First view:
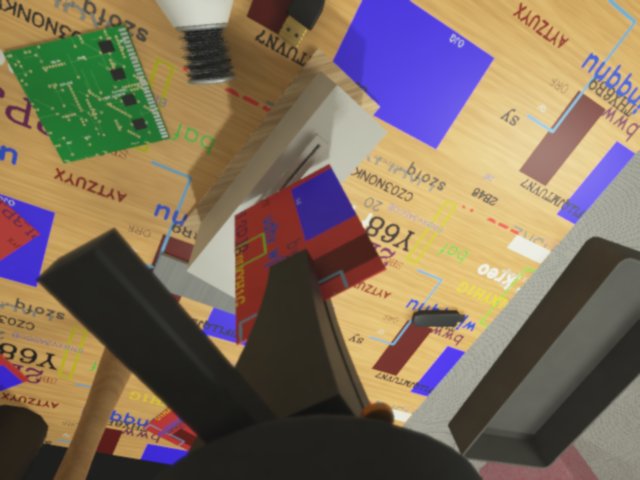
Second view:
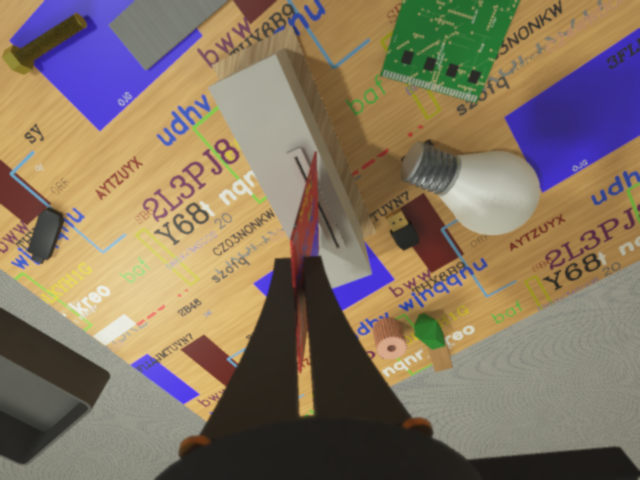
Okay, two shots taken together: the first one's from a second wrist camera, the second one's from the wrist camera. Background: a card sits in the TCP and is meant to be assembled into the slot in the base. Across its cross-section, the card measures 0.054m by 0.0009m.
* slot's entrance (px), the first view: [283, 187]
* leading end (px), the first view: [281, 190]
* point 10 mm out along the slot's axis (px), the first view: [284, 195]
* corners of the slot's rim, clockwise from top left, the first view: [316, 146], [318, 147], [252, 226], [250, 224]
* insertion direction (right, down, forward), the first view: [-0.13, -0.48, 0.87]
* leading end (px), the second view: [317, 203]
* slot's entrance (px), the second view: [318, 205]
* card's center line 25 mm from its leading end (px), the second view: [312, 225]
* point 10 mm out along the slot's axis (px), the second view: [318, 213]
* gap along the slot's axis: 0.6 mm
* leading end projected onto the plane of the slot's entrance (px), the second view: [317, 202]
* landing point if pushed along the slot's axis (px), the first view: [281, 189]
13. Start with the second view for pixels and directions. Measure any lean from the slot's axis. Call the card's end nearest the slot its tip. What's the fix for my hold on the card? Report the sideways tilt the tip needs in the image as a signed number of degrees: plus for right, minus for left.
-5°
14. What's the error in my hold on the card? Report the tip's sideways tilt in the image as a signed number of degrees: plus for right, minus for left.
5°
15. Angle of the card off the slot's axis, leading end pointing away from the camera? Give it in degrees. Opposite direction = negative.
-1
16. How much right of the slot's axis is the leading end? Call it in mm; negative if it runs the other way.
-0.6
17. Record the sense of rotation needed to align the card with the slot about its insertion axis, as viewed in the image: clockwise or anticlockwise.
anticlockwise
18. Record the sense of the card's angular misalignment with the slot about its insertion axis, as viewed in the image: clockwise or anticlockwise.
clockwise
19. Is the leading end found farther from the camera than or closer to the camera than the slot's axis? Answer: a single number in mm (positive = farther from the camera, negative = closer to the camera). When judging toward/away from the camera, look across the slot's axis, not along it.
-1.3
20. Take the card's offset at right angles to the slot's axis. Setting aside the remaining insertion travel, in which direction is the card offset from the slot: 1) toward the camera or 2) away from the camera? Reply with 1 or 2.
1
